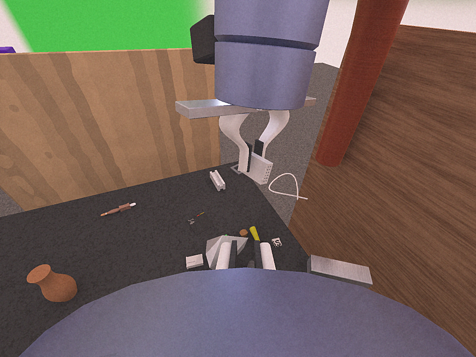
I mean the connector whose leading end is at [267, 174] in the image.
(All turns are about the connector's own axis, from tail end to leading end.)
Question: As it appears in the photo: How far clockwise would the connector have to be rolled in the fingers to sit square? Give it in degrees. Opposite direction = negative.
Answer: -11
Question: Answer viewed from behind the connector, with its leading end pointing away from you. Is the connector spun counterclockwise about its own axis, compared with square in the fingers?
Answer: yes
